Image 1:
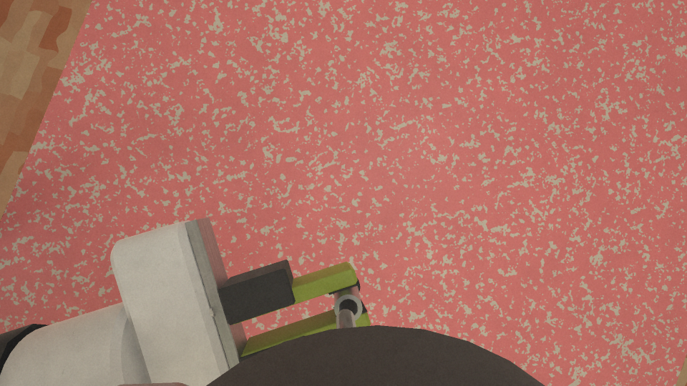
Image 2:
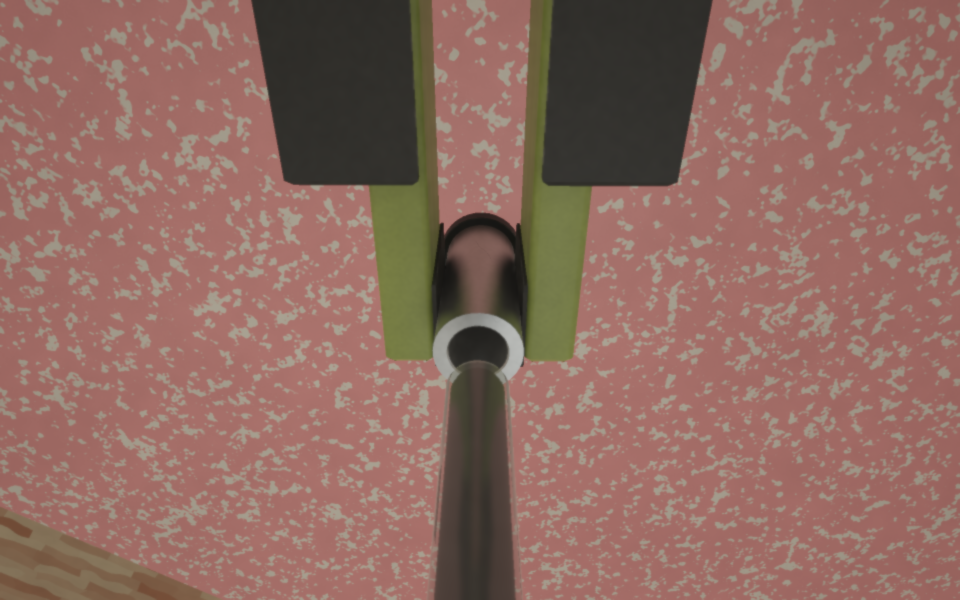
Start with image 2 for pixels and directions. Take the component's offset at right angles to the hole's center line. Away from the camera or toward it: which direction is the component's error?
Toward the camera.
